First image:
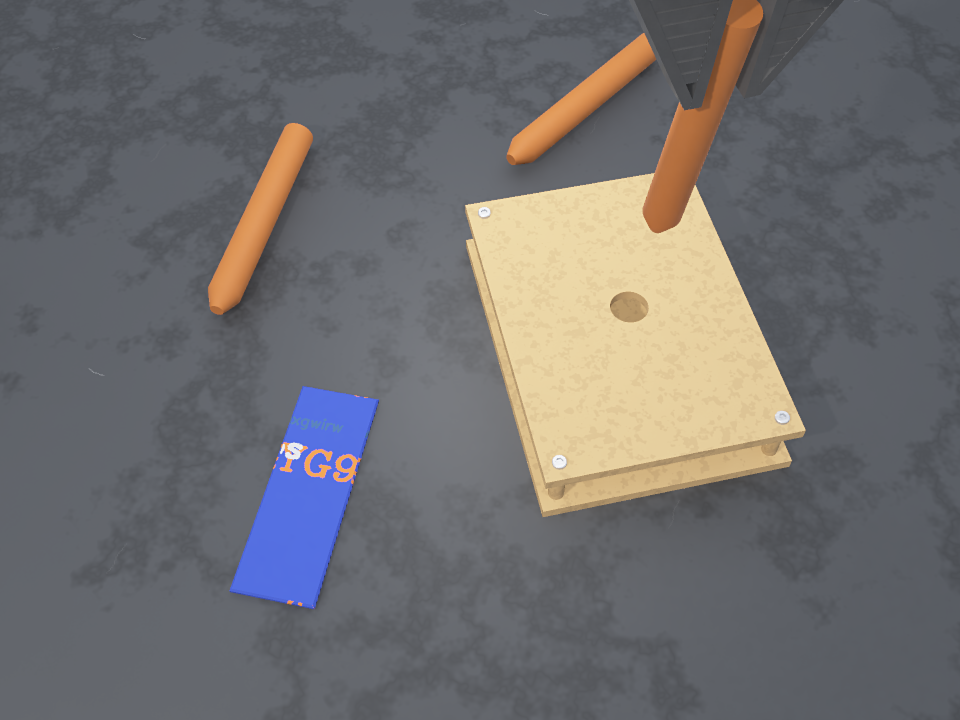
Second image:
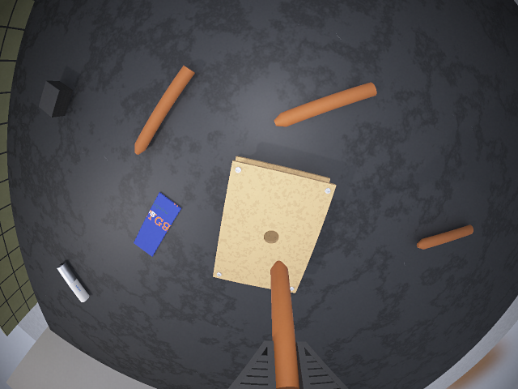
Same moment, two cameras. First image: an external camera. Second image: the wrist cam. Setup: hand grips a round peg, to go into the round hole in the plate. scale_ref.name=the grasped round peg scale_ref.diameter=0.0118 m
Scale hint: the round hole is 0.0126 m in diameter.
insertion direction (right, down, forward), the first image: [0.00, 0.56, 0.83]
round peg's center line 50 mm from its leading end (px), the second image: (282, 325)
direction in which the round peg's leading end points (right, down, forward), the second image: [0.02, -0.46, 0.89]

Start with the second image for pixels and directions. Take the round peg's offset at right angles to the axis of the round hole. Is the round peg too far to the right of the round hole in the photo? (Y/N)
Y
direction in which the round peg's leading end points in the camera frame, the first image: [-0.08, 0.48, 0.88]
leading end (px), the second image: (278, 263)
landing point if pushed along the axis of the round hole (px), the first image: (642, 300)
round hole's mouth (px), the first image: (629, 306)

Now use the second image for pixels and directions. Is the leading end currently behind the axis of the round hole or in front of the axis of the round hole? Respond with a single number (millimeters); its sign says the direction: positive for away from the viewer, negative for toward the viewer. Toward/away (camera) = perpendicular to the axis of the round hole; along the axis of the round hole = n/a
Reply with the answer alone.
-0.1

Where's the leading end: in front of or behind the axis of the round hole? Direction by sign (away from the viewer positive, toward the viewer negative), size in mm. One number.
-0.1
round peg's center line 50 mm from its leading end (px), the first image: (698, 115)

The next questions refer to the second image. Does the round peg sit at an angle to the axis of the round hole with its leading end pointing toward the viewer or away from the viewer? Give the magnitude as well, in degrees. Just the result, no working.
toward, 7°

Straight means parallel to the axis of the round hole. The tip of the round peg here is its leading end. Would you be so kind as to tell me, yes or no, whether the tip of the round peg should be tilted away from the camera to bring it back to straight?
Yes
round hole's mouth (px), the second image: (271, 237)
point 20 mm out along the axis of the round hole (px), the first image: (636, 267)
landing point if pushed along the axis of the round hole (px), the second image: (277, 236)
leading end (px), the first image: (656, 226)

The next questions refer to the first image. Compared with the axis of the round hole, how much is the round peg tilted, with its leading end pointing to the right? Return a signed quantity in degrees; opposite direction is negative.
-6

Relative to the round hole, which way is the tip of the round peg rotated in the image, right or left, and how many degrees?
Left, 6 degrees
